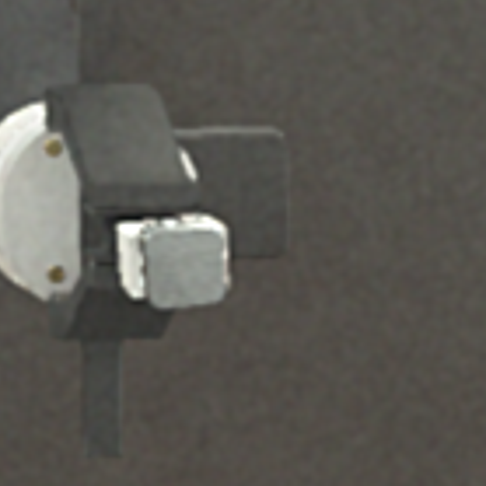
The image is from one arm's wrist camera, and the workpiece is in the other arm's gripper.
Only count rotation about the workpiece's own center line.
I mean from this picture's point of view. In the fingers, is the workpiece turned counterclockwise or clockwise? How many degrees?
4° counterclockwise
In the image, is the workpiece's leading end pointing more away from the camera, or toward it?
toward
